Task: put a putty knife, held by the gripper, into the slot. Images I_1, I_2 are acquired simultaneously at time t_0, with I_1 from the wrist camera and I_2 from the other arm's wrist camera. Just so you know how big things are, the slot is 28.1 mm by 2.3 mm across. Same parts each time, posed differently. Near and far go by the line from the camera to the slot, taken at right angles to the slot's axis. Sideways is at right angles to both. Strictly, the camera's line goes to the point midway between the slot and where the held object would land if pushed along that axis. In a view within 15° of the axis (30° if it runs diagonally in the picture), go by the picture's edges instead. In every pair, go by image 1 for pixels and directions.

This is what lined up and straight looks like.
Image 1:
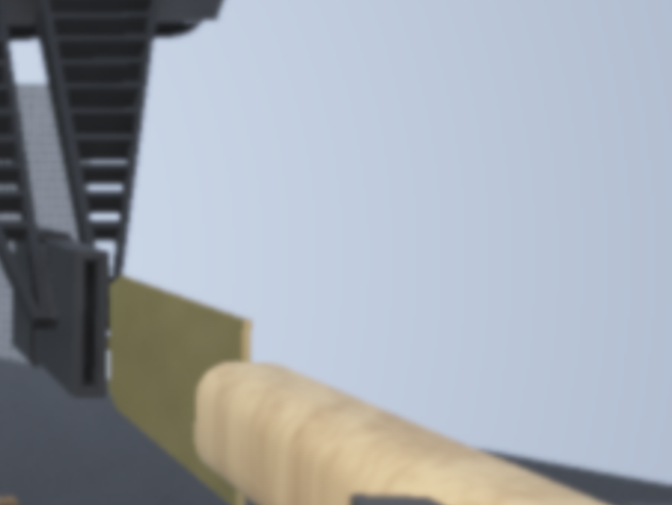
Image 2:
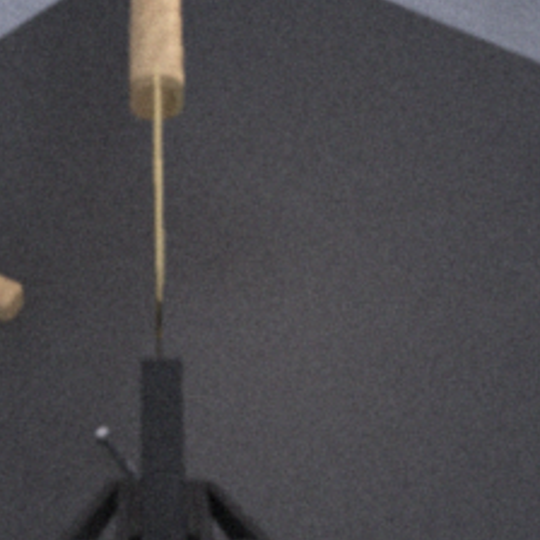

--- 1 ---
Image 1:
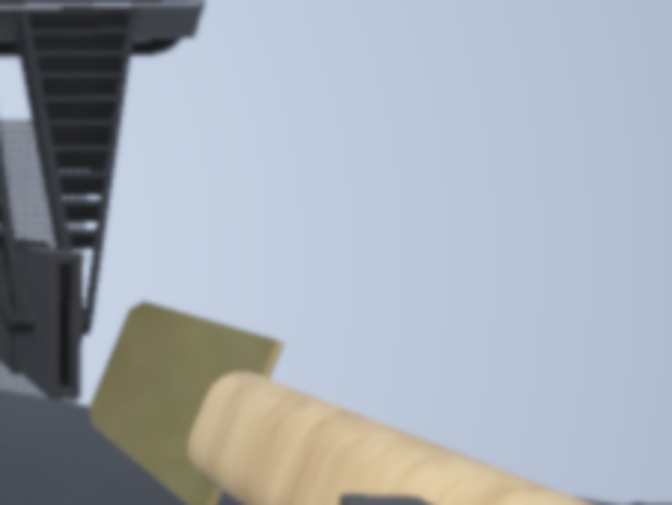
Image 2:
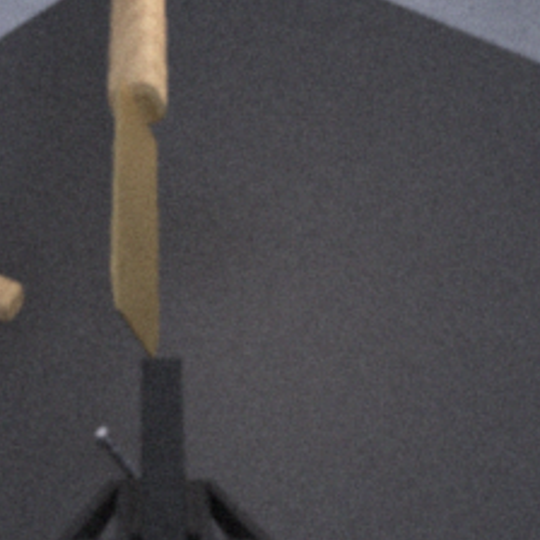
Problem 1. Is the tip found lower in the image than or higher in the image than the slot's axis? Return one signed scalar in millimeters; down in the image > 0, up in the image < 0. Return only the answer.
4.5
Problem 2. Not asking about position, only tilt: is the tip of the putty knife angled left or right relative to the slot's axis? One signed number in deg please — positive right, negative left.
0
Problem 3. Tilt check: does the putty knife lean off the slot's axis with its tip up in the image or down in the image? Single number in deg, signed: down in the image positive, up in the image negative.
0
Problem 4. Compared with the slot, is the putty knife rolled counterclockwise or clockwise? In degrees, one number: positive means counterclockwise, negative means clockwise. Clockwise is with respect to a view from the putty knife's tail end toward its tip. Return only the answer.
-20
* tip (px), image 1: (110, 358)

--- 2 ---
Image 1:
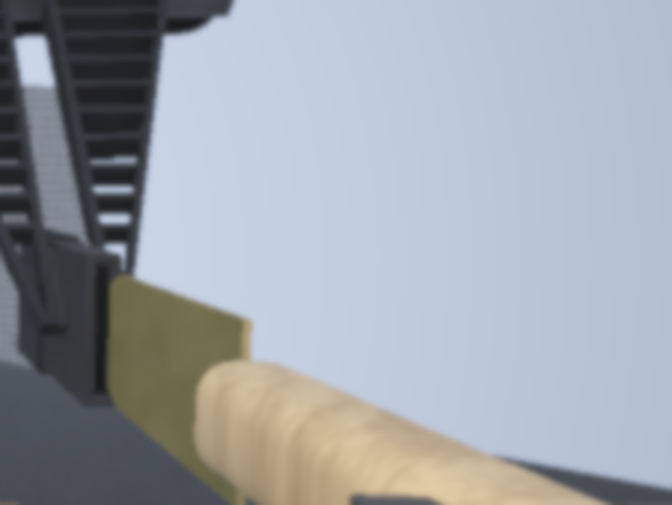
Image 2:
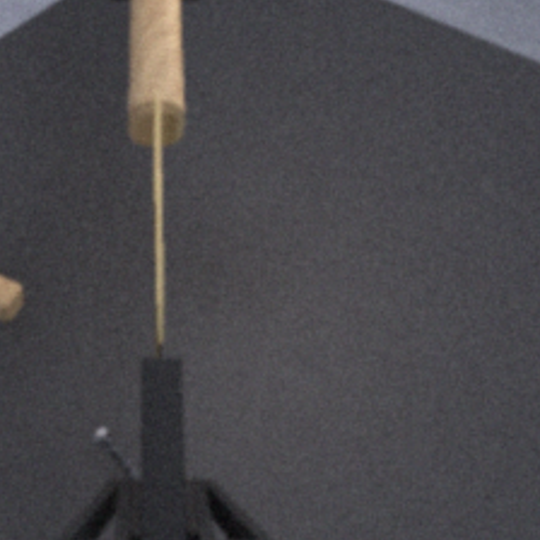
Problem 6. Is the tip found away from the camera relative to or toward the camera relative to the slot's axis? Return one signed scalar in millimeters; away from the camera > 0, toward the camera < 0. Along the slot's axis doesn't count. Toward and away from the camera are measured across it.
0.0
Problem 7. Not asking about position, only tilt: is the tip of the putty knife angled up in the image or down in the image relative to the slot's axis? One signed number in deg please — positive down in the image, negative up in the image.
0
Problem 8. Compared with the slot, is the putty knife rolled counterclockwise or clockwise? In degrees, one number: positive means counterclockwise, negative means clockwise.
0
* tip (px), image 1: (110, 335)

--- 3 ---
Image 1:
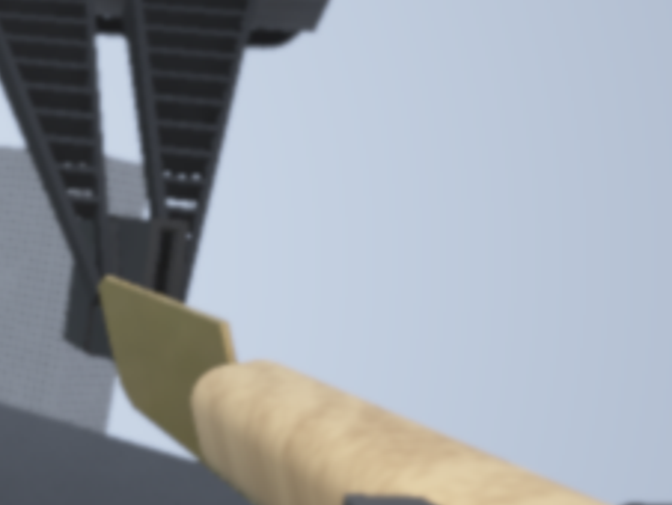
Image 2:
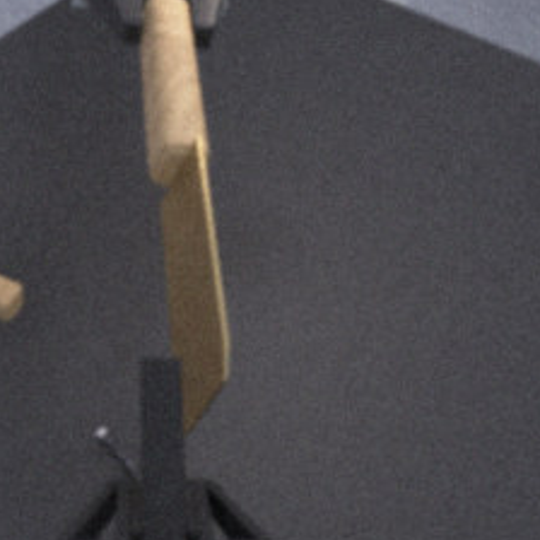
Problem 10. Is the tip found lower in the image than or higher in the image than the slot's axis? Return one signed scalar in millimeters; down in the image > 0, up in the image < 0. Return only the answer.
7.8
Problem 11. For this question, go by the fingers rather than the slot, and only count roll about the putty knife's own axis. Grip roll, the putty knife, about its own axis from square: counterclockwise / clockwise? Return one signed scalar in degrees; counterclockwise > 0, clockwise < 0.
13
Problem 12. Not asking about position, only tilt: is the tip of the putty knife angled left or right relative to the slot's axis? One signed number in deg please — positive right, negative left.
-2
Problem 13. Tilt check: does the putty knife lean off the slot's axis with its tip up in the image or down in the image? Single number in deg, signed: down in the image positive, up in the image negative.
-3
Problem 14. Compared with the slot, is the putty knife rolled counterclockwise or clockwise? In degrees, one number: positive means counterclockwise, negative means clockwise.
20
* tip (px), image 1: (110, 336)

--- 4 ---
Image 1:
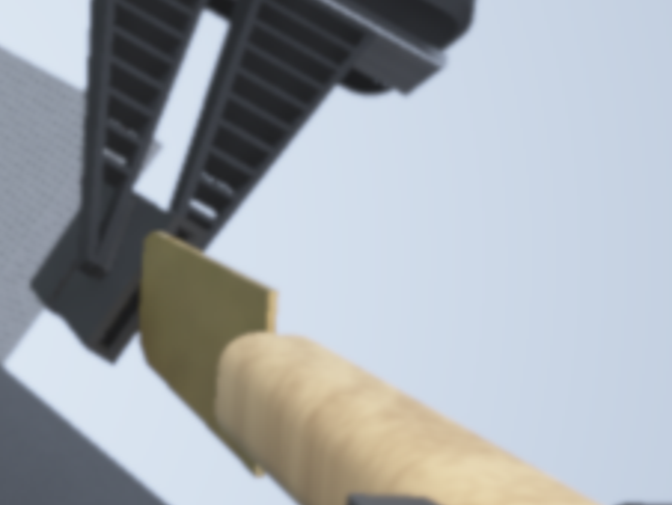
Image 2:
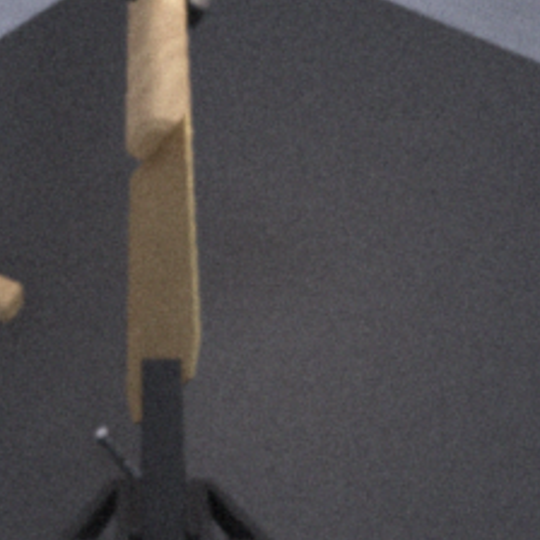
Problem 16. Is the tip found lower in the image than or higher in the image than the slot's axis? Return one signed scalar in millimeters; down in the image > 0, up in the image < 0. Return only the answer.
0.0
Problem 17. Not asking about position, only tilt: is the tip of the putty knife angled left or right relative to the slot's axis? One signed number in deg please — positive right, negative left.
0
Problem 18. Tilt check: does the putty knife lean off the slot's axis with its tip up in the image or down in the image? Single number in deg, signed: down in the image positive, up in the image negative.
0
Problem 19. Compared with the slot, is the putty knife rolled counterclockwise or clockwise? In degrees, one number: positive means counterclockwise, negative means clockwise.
31
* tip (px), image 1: (142, 291)
